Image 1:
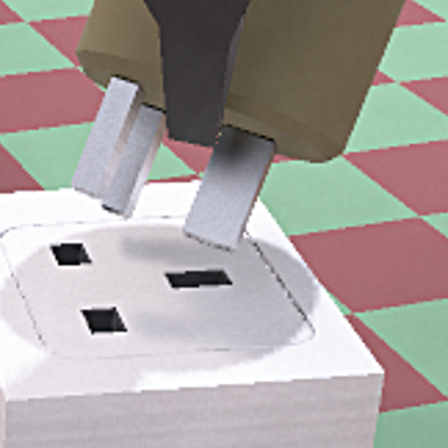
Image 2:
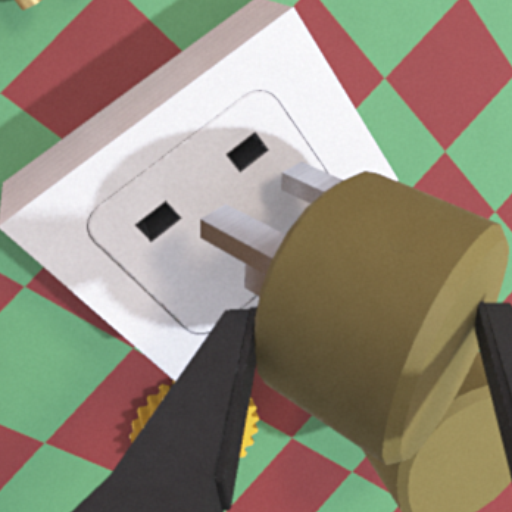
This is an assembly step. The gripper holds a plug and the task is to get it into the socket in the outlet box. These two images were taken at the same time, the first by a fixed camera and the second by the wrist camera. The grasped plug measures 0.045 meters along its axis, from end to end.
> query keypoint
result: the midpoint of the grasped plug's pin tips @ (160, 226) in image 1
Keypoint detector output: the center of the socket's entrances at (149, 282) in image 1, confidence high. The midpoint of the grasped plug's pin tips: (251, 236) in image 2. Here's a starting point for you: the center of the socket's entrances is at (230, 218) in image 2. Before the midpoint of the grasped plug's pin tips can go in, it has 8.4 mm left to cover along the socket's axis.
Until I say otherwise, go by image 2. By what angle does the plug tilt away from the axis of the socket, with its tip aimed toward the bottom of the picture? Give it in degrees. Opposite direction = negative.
-10
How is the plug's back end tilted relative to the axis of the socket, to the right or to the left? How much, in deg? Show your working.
Tip at (251, 236)
30 mm back along its center line: (381, 306)
If it were straight, that would be at (310, 318)
The difference has a component of 86.3 px to the right
At about 5.68 px/mm, that's 86.3 / 5.68 = 15.2 mm
Its back end leans asin(15.2 / 30) = 30° that way, so its tip points to the left
Final answer: 30 degrees right
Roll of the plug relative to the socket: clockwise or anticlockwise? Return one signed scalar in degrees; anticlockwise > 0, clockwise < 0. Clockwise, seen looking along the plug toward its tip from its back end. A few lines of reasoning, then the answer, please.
Across its tip, its midline runs from (249, 281) to (253, 186)
Matched to the socket, that would run from (268, 261) to (231, 206)
So it's rolled about 31° clockwise
Final answer: -31
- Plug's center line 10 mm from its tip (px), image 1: (185, 161)
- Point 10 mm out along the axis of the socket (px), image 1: (154, 220)
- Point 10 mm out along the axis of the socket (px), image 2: (245, 239)
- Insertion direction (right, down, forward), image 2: [-0.43, -0.32, 0.84]
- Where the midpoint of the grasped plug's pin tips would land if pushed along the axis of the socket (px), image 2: (238, 219)
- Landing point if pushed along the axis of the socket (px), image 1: (155, 278)
